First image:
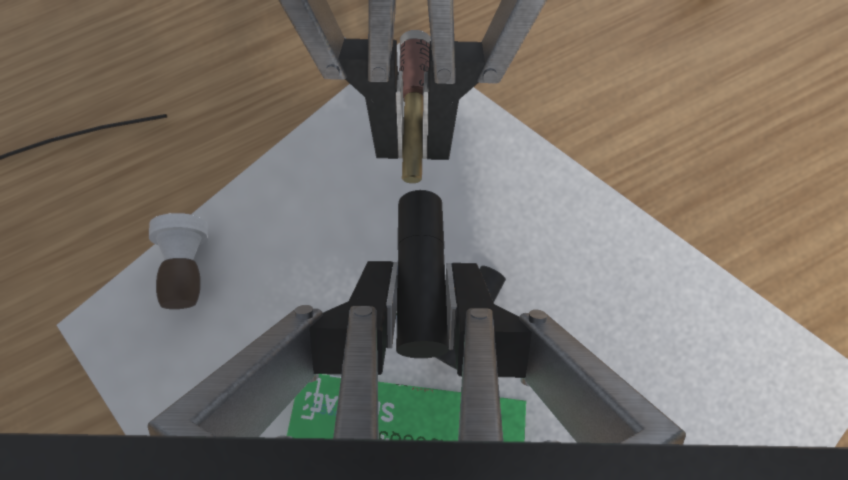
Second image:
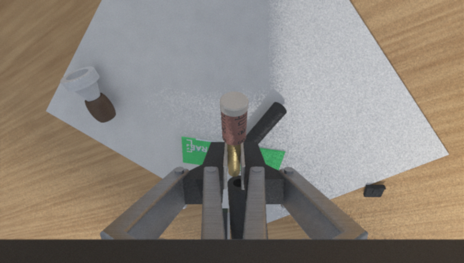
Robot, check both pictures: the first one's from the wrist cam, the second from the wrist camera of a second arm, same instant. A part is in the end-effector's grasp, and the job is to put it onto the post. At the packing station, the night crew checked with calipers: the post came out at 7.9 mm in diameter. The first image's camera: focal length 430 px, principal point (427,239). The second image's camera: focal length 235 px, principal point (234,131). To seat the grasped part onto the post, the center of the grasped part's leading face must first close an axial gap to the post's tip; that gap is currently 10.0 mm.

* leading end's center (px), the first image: (420,203)
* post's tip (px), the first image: (411,180)
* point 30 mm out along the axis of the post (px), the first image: (409,256)
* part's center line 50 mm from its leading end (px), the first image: (422,330)
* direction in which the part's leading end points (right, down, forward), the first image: [-0.02, -0.84, 0.54]
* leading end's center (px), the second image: (239,182)
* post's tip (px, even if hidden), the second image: (234,172)
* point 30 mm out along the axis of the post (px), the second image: (234,193)
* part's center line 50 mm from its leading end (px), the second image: (240,231)
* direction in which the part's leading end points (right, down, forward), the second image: [-0.03, -0.87, -0.49]
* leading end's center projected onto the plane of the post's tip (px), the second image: (239,175)
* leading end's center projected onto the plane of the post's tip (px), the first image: (420,178)

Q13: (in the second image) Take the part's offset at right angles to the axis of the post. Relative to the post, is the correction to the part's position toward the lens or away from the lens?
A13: Away from the lens

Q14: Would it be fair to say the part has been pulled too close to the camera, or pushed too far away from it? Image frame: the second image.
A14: pulled

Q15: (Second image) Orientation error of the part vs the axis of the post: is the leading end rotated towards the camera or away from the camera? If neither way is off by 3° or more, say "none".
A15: away

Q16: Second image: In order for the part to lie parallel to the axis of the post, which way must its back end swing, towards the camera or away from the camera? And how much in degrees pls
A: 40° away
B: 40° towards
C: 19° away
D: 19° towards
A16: C

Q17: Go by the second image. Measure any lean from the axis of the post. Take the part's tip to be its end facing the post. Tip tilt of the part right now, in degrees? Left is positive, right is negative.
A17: +2°

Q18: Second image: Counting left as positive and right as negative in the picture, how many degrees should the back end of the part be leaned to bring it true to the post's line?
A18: 2°

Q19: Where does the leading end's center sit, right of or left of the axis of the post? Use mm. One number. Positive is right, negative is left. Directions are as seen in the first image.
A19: 3
